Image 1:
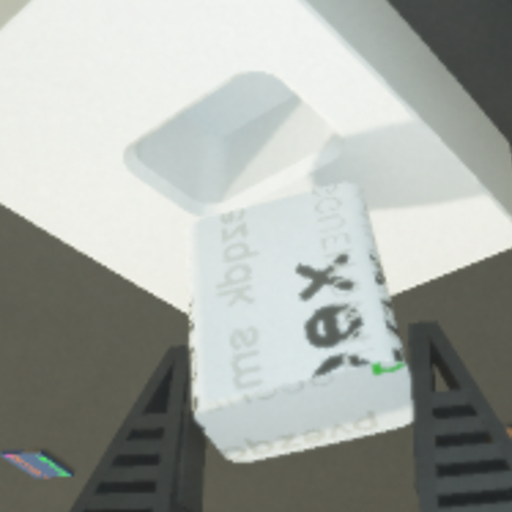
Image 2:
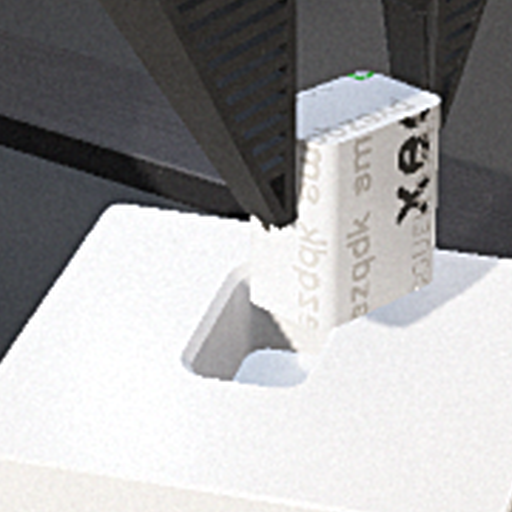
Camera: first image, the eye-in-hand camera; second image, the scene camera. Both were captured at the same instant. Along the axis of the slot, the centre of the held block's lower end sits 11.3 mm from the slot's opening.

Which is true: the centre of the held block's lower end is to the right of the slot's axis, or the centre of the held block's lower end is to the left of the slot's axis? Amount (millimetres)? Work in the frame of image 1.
11.0 mm right
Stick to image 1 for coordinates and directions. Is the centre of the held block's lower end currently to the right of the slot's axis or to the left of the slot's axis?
right
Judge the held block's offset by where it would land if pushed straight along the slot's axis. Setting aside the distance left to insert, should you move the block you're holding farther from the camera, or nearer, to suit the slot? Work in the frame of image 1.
Nearer
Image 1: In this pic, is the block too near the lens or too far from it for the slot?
Too far
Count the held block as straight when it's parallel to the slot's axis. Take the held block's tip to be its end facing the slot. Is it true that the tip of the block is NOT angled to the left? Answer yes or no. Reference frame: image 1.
no
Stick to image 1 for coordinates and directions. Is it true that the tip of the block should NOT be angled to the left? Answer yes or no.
yes
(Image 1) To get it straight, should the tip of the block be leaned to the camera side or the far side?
Lean it 7.0° to the camera side.
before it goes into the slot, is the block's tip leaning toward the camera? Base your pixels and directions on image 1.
no
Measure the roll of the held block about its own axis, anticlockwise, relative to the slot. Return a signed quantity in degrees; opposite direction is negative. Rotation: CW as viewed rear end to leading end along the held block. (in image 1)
-26.2
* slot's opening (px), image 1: [230, 151]
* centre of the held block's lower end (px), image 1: [283, 240]
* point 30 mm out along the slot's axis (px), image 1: [216, 288]
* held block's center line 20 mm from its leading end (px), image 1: [296, 325]
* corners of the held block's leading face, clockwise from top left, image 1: [179, 225], [360, 177], [379, 254], [216, 295]
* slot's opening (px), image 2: [270, 322]
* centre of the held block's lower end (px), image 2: [343, 287]
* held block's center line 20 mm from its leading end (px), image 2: [344, 194]
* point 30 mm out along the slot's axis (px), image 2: [259, 197]
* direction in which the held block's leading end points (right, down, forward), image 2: [-0.08, 0.90, 0.44]
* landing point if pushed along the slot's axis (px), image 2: [345, 333]
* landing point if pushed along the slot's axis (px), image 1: [285, 193]
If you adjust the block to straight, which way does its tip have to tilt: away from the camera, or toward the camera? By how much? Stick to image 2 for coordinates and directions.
Away from the camera, 9.6 degrees
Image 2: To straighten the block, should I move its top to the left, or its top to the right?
Top to the left
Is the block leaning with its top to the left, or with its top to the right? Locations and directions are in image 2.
Top to the right
